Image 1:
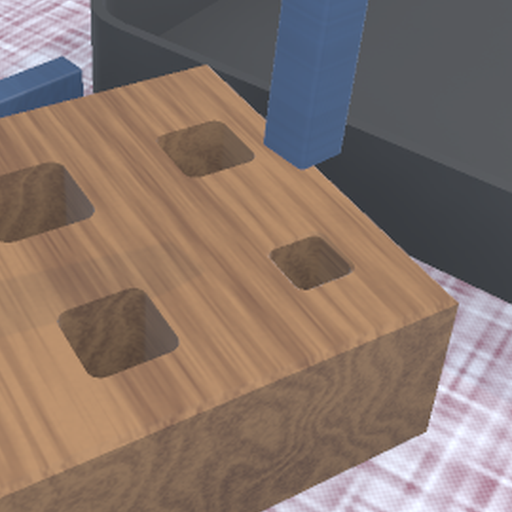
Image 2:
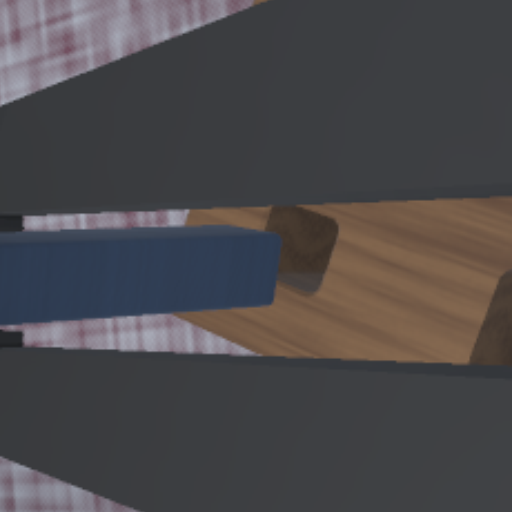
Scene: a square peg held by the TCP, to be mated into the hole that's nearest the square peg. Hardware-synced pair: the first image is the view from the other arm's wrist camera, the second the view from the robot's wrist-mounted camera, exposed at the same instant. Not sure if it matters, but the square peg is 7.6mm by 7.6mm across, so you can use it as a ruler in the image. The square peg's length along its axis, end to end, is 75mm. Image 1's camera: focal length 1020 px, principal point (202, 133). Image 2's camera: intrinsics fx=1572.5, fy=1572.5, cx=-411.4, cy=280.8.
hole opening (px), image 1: (310, 259)
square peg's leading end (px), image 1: (301, 147)
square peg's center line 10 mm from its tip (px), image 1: (312, 80)
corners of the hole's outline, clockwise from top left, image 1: (265, 250), (318, 231), (355, 269), (301, 290)
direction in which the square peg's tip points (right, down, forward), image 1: [-0.07, 0.83, 0.55]
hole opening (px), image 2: (293, 246)
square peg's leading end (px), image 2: (245, 264)
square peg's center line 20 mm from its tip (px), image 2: (113, 271)
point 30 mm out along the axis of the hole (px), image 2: (112, 242)
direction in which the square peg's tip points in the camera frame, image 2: [0.85, -0.04, 0.52]
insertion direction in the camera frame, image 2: [0.85, 0.00, 0.53]
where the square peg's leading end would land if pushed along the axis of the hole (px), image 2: (332, 265)
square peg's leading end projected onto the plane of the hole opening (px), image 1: (291, 236)

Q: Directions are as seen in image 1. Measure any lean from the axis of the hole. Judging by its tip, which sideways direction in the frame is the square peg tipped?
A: Left

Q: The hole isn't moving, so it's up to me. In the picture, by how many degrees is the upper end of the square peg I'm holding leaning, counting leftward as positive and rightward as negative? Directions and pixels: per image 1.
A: -2°

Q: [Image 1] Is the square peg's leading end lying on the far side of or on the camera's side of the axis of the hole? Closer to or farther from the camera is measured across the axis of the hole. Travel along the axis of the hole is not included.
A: far side

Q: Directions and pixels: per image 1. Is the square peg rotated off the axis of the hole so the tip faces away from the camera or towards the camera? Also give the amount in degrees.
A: towards, 1°

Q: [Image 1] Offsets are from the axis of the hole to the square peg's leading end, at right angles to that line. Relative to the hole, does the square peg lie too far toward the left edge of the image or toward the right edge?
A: It lies too far toward the left edge.

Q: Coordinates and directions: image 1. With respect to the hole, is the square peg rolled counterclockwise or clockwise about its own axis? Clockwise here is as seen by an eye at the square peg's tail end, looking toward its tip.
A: counterclockwise

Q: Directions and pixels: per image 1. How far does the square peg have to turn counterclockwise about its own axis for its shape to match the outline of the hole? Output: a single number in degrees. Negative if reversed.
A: -10

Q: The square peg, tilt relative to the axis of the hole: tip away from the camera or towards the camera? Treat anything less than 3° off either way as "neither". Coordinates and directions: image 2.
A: neither
